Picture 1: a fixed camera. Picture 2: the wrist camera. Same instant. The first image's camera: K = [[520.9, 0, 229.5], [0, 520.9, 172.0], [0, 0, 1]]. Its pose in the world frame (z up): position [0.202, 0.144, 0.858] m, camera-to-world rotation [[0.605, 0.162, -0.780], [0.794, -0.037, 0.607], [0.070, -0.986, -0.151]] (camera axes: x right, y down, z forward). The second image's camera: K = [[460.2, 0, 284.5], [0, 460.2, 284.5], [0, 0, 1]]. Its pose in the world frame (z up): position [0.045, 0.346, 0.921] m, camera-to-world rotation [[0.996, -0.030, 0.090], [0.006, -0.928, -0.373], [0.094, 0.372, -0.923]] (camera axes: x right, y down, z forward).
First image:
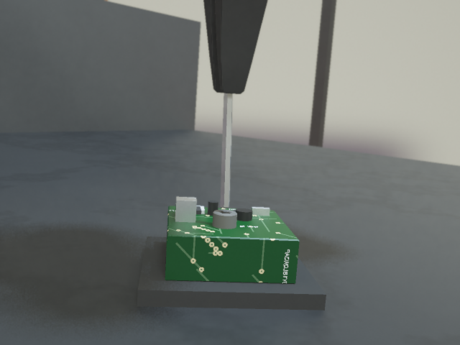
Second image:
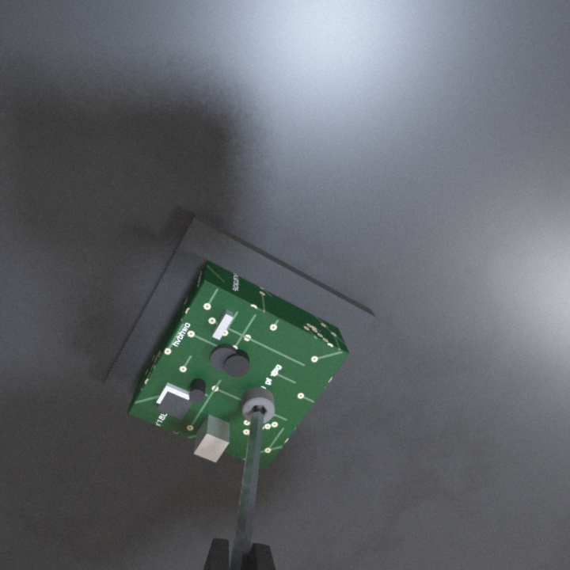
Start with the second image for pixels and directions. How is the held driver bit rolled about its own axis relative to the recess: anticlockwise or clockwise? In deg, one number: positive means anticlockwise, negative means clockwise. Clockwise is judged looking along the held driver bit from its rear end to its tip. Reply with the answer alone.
15

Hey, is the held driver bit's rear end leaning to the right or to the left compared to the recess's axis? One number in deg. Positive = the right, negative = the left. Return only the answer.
-6

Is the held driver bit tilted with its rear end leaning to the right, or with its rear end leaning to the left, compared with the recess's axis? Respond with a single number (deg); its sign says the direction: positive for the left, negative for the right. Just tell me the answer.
6

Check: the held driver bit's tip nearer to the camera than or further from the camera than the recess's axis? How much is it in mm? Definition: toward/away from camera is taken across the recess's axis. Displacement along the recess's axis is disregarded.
0 mm

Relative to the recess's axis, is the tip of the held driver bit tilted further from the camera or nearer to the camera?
further

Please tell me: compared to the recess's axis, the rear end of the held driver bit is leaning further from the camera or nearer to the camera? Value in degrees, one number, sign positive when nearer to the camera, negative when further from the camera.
2
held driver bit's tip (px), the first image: [224, 207]
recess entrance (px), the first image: [225, 212]
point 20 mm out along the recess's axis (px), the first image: [228, 160]
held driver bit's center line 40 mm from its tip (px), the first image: [228, 102]
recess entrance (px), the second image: [258, 411]
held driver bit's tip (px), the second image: [257, 416]
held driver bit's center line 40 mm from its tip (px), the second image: [242, 538]
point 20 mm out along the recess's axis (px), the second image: [261, 463]
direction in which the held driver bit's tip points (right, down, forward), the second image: [0.02, -0.34, 0.94]
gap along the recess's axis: 2 mm
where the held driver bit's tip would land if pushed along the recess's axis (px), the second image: [257, 412]
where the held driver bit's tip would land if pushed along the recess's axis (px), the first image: [224, 211]
